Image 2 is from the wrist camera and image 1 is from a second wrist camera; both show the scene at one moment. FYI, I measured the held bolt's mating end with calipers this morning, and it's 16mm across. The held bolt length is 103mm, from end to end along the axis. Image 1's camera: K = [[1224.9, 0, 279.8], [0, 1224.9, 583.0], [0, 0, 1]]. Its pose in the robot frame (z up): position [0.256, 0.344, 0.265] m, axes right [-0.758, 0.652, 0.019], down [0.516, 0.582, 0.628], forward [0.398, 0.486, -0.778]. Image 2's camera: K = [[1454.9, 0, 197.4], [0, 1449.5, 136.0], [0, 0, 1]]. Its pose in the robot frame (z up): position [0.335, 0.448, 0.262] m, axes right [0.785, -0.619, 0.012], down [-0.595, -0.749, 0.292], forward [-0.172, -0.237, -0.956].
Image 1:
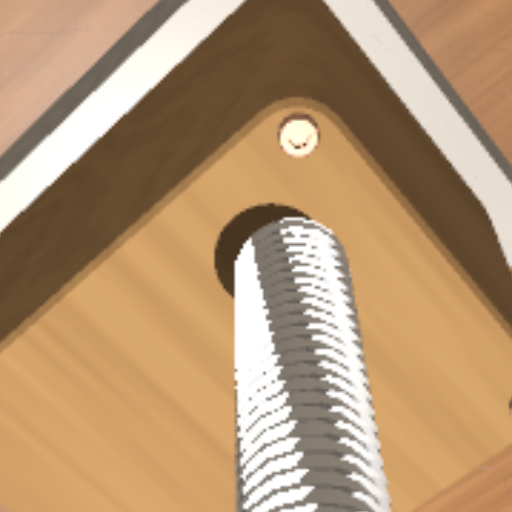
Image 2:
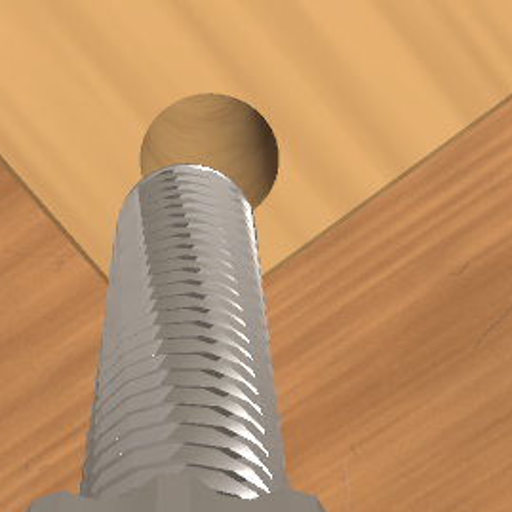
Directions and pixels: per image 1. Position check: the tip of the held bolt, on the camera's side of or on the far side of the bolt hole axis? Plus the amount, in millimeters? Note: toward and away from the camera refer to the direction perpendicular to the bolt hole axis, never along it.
4 mm to the camera's side
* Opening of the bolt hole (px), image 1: (271, 259)
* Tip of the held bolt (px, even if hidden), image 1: (292, 271)
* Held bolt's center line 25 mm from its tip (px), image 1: (299, 360)
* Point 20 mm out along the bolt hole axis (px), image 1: (273, 322)
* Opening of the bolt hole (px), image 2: (209, 160)
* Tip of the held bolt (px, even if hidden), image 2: (186, 226)
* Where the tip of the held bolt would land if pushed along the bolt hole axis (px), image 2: (185, 190)
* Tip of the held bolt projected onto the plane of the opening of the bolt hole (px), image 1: (290, 233)
